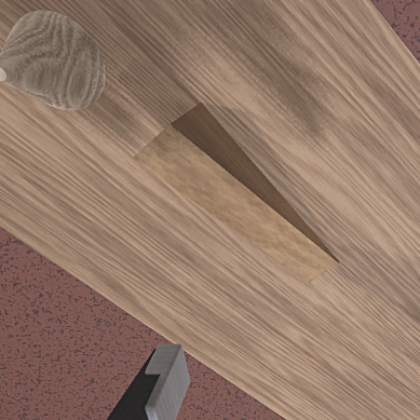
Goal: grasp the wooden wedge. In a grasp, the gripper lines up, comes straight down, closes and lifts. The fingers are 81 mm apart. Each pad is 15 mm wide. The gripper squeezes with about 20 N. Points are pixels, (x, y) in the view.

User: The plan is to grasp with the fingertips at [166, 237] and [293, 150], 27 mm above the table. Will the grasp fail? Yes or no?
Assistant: No
